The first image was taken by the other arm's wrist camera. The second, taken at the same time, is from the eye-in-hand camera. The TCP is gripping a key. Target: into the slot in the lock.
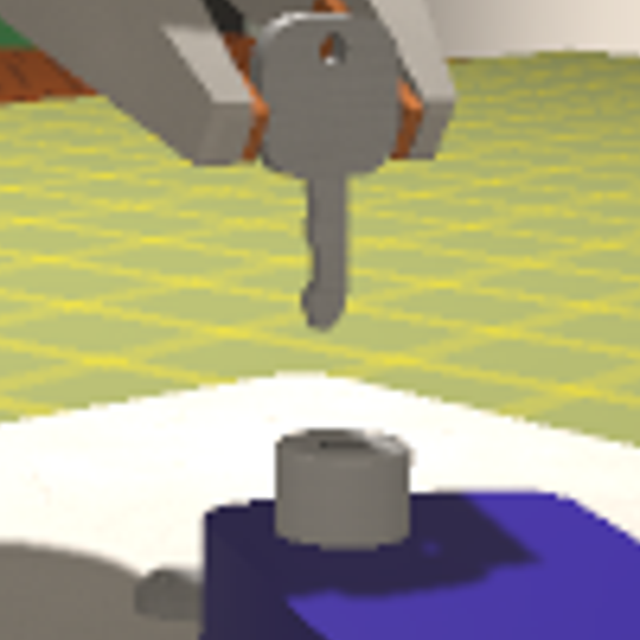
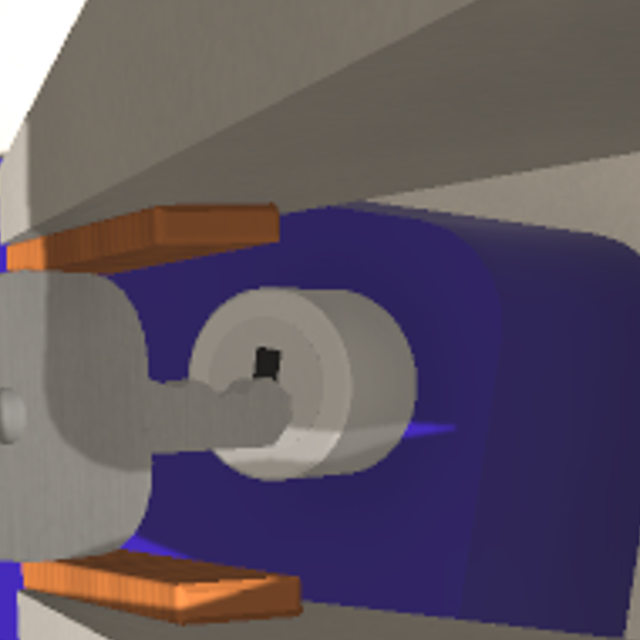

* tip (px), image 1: (320, 329)
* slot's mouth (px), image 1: (344, 443)
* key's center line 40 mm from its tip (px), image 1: (327, 16)
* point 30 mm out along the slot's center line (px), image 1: (351, 210)
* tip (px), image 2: (279, 407)
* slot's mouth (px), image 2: (264, 383)
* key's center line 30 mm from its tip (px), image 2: (44, 414)
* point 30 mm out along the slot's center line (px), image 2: (52, 390)
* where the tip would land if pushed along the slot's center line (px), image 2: (362, 403)
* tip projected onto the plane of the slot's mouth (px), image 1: (318, 425)
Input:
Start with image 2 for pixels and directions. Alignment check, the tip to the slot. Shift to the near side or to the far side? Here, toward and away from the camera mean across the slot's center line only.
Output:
far side
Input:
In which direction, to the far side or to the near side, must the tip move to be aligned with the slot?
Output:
far side
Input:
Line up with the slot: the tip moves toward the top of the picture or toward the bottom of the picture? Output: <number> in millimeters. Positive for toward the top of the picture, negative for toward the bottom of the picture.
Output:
2
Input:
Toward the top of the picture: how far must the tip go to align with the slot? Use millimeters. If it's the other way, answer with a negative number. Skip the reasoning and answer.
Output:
2
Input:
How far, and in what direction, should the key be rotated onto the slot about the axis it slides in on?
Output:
13.2 degrees clockwise
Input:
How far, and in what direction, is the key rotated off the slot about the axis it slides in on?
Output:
13.2 degrees counterclockwise
